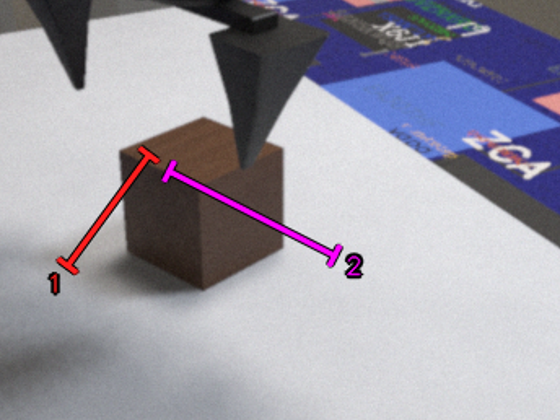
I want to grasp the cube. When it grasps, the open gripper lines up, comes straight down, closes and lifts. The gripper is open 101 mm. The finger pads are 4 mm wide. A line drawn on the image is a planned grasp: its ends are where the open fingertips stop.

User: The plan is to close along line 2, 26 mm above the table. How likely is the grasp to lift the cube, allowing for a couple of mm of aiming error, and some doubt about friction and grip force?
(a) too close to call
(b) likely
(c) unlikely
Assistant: b
